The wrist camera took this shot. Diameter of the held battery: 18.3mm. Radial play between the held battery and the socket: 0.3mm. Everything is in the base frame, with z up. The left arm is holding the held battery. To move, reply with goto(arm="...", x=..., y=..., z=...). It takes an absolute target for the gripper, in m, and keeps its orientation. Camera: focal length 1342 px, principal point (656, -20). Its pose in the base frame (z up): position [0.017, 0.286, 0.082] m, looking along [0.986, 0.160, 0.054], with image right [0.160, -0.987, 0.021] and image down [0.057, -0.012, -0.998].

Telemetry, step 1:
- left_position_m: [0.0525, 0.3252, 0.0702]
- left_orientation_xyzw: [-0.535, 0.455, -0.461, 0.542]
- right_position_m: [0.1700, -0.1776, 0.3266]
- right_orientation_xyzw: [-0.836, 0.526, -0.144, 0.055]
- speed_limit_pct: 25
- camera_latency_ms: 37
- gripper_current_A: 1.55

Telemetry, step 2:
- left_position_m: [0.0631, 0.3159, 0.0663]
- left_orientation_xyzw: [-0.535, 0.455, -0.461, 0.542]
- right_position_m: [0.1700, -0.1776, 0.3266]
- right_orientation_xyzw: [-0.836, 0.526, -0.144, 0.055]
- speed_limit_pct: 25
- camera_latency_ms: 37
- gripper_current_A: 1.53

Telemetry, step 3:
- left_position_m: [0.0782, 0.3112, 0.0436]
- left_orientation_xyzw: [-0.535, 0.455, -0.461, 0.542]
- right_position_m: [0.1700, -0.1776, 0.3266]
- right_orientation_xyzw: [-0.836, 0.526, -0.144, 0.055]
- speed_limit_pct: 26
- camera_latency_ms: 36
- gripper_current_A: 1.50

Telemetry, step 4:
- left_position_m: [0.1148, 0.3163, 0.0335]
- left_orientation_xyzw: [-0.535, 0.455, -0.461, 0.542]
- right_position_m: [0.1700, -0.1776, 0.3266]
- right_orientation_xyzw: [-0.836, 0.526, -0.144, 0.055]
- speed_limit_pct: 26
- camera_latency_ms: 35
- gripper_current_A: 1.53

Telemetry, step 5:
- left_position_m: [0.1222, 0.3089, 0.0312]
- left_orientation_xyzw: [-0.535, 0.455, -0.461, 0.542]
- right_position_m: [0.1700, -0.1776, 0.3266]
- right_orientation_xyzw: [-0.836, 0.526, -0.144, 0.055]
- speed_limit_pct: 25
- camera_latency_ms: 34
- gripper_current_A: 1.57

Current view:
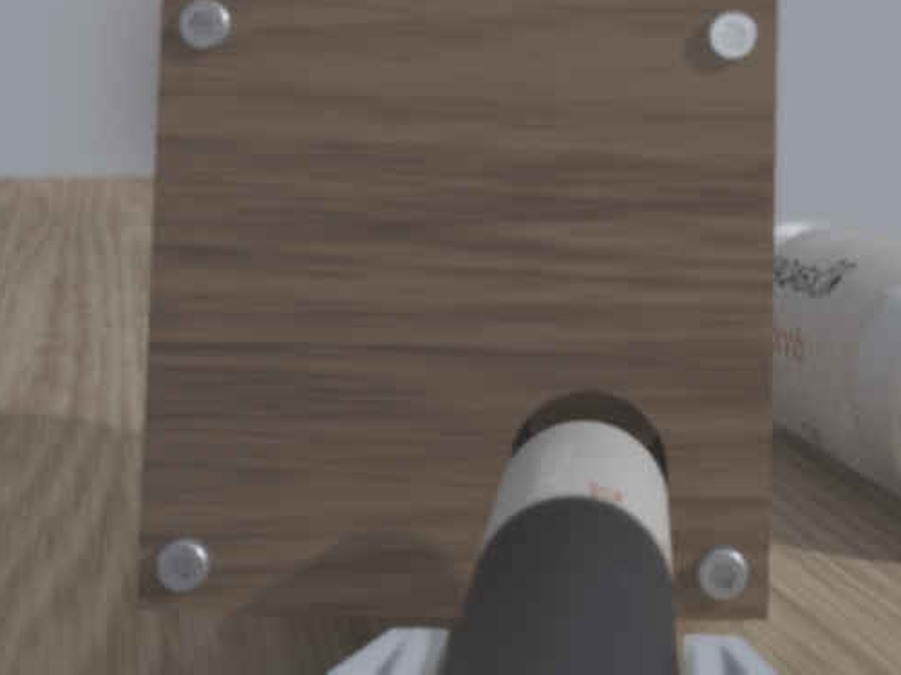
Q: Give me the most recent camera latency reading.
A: 34 ms
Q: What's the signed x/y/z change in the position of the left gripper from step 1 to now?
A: [0.0697, -0.0163, -0.0390]
